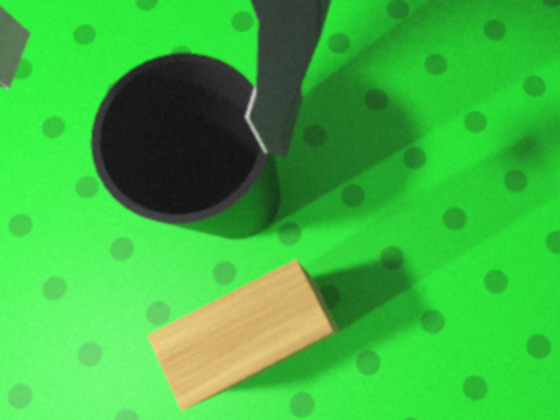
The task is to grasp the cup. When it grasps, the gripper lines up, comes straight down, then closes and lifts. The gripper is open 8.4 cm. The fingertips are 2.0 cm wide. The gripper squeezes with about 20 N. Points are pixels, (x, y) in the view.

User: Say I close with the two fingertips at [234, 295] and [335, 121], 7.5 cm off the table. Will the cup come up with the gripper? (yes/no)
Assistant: no
